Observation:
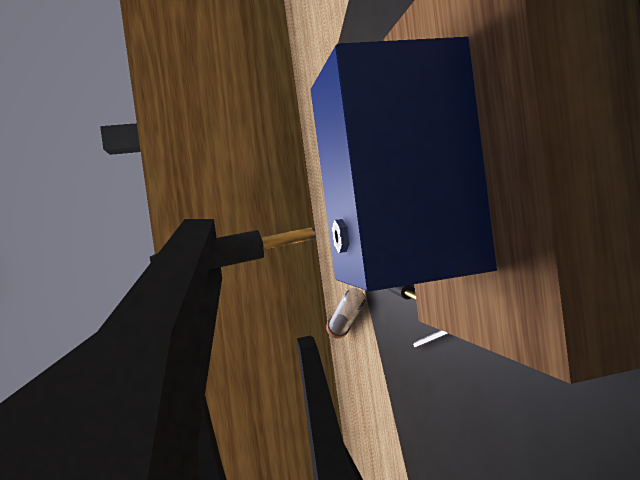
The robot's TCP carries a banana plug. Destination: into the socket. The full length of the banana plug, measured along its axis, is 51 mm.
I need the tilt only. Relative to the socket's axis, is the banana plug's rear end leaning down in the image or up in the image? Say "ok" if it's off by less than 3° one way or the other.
Down
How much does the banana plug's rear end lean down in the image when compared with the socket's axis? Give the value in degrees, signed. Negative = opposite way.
4
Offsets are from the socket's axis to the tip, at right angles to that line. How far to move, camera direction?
3.5 mm toward the camera.
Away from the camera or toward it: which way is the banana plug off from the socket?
away
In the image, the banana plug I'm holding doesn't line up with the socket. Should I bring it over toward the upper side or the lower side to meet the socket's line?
lower
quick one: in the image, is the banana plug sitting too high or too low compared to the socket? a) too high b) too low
a
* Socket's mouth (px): [336, 236]
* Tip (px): [313, 233]
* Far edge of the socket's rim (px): [335, 236]
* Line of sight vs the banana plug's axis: 74°
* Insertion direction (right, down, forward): [0.97, -0.13, 0.20]
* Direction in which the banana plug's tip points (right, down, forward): [0.94, -0.20, 0.28]
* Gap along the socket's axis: 6.7 mm
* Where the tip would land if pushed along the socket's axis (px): [333, 230]
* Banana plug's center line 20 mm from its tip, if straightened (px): [252, 241]
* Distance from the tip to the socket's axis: 4.1 mm
